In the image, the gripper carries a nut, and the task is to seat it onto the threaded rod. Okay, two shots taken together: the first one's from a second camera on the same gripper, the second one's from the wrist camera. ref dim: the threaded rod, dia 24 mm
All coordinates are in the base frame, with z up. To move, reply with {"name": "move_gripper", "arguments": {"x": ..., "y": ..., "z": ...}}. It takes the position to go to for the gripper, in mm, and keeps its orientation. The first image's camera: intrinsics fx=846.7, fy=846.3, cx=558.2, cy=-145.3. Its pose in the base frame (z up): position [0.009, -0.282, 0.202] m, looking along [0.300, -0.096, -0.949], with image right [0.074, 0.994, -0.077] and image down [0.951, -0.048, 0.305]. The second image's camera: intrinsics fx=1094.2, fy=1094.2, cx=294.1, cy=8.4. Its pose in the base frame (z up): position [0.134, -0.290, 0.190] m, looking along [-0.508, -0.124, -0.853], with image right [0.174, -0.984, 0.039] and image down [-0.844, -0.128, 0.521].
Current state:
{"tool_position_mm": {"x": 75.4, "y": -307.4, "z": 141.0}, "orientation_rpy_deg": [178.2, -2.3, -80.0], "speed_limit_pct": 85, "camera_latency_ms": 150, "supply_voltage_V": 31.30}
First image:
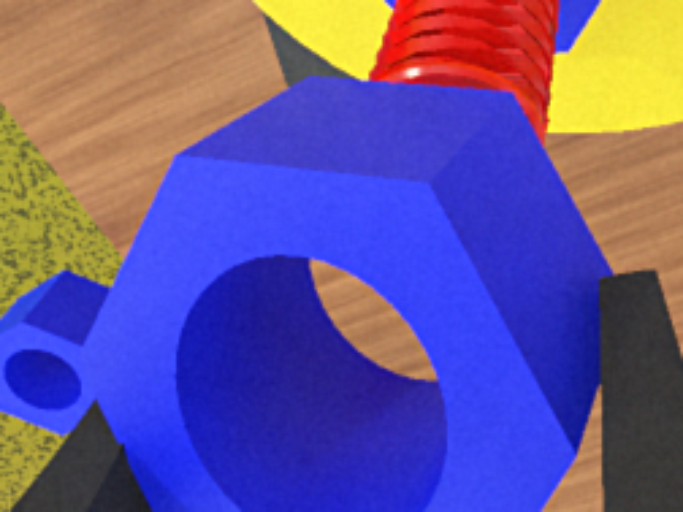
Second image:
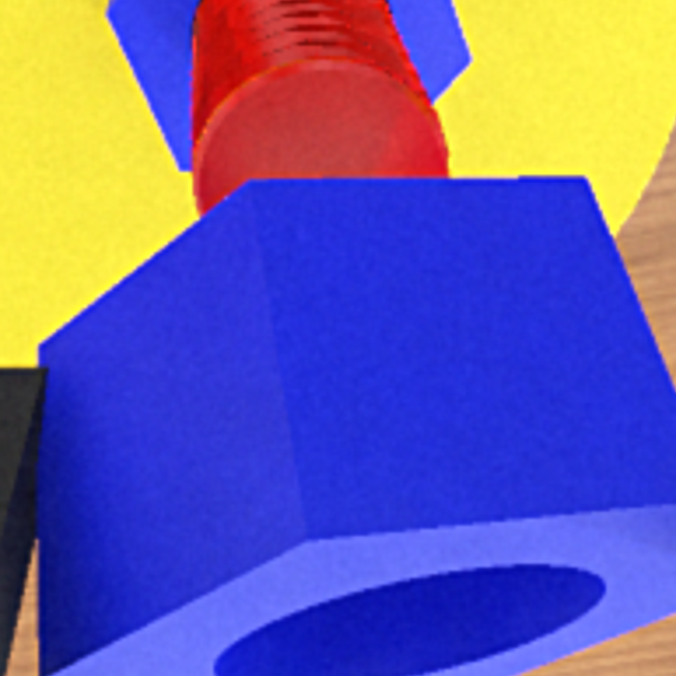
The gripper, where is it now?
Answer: {"x": 75.4, "y": -307.4, "z": 141.0}
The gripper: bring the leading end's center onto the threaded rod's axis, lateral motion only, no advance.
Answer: {"name": "move_gripper", "arguments": {"x": 77.2, "y": -307.1, "z": 140.6}}
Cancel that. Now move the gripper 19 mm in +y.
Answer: {"name": "move_gripper", "arguments": {"x": 75.4, "y": -288.4, "z": 141.0}}
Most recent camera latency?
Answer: 150 ms
